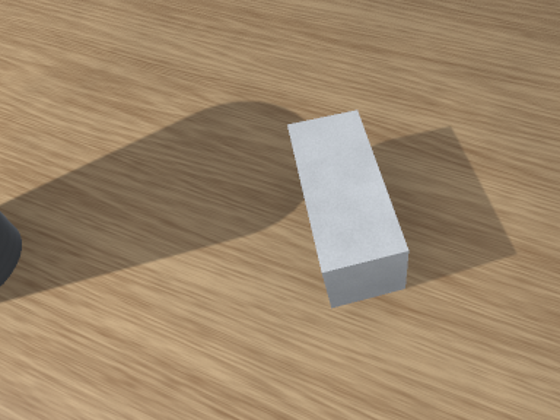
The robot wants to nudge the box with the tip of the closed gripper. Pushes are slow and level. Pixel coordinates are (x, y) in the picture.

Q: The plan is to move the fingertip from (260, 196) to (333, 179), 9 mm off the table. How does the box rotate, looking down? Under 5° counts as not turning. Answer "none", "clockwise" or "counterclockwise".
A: clockwise
